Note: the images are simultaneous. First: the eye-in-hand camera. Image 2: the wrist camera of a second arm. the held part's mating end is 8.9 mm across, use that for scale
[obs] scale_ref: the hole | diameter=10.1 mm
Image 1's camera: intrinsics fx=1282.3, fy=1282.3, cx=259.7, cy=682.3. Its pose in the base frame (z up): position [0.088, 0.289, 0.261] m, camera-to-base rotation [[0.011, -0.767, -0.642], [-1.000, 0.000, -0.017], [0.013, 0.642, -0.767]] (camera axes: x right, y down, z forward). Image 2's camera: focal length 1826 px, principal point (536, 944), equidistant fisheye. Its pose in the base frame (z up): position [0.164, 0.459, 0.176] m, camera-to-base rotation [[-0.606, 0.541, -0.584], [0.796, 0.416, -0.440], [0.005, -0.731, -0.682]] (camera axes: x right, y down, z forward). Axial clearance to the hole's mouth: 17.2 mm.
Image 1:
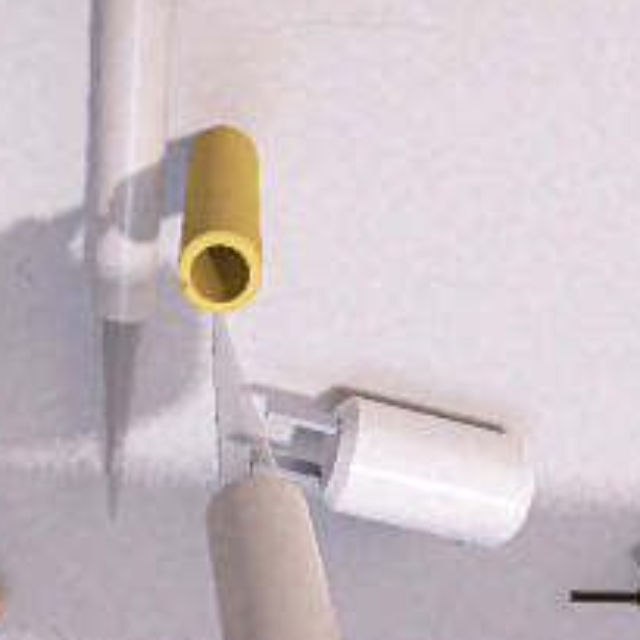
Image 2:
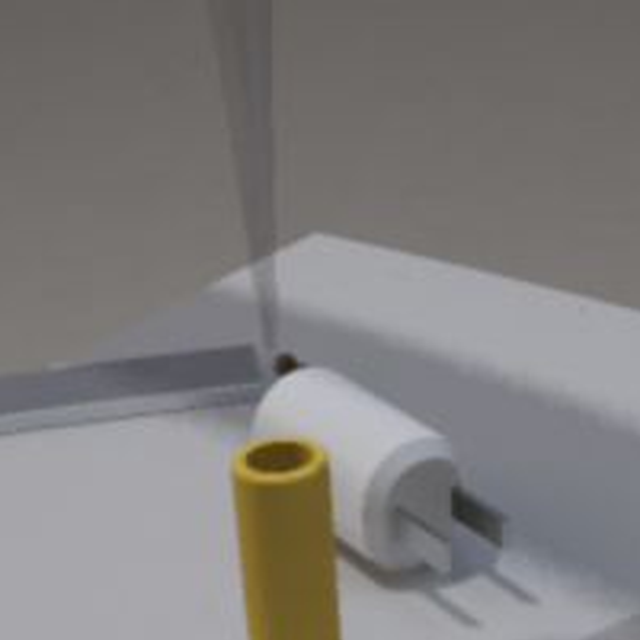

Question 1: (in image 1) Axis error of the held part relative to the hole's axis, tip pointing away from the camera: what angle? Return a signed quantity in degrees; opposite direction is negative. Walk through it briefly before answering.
If it were straight, the held part would be seen about 24° from end-on
It's seen about 28° from end-on
Its rear end leans 28 - 24 = 4° away from the camera, so its tip points toward the camera
=> -4

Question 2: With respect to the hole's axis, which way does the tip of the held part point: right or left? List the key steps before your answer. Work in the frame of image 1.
Tip at (217, 317)
50 mm back along its center line: (254, 508)
If it were straight, that would be at (211, 486)
The difference has a component of 43.5 px right
At about 7.95 px/mm, that's 43.5 / 7.95 = 5.5 mm
Its rear end leans asin(5.5 / 50) = 6° that way, so its tip points left
=> left
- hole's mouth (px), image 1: (220, 274)
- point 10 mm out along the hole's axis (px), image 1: (219, 299)
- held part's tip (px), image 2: (271, 348)
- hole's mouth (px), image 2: (279, 457)
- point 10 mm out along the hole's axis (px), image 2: (274, 394)
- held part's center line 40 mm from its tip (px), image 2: (243, 61)
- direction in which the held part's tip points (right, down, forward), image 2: [0.04, 0.81, 0.59]
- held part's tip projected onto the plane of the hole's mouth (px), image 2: (279, 458)
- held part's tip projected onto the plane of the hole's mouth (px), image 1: (218, 272)

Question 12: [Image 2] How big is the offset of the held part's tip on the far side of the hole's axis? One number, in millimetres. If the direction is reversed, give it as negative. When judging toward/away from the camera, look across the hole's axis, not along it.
-0.3
